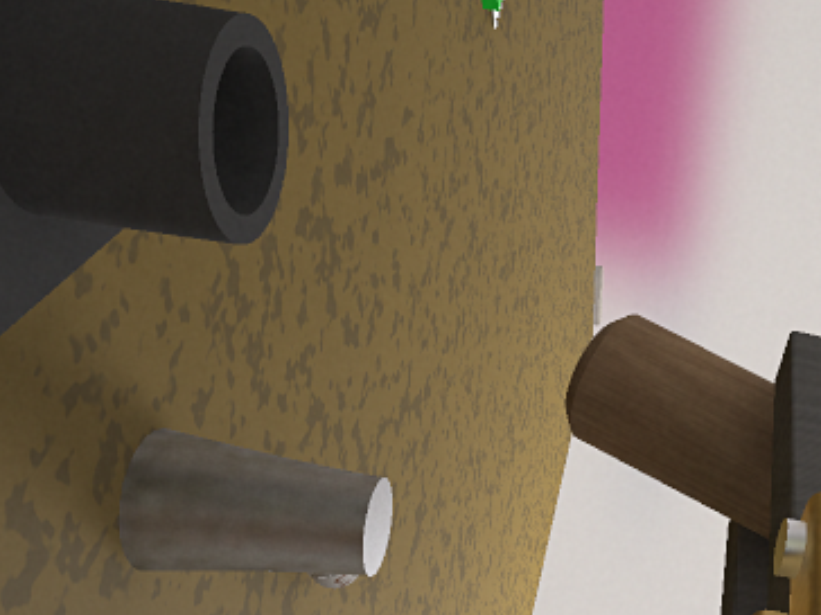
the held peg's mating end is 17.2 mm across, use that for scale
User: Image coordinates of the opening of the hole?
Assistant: (247, 132)

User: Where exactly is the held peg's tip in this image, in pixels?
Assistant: (594, 370)

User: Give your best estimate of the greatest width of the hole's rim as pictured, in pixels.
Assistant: 169 px

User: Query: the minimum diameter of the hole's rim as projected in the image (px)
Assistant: 66 px

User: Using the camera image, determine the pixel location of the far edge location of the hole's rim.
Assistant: (278, 143)

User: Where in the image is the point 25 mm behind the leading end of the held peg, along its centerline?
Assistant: (769, 460)

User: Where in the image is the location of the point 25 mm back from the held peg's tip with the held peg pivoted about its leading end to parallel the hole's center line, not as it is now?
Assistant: (791, 397)

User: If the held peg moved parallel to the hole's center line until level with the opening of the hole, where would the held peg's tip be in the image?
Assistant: (239, 320)

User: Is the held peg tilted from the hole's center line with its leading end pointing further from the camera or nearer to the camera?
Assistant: further

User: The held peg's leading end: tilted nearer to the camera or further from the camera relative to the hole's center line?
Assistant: further

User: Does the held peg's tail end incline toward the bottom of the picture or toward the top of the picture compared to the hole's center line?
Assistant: down

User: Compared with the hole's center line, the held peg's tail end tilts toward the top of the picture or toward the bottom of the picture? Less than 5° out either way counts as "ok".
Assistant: down
